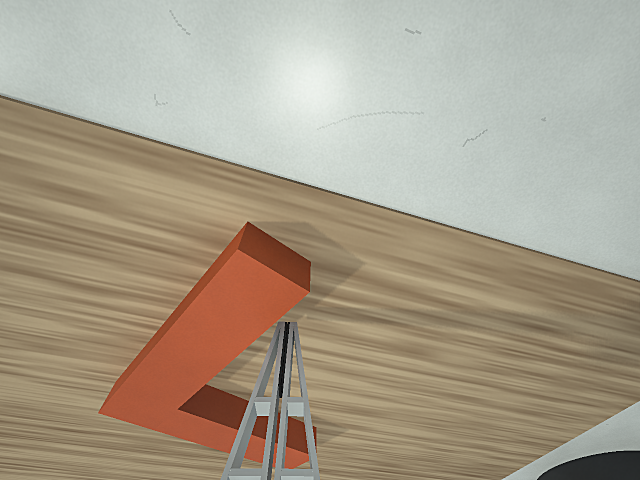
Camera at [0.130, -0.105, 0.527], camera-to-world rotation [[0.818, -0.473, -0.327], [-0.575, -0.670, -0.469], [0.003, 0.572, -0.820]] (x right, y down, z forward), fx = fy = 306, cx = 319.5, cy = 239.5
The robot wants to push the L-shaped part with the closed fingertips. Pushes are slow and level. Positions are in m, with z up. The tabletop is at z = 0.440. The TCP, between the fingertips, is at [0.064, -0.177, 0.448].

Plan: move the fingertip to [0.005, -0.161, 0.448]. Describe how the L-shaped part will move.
It slides, and turns counterclockwise by about 25° (seen from above).

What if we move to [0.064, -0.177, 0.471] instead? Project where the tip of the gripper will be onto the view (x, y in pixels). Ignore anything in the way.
[282, 384]
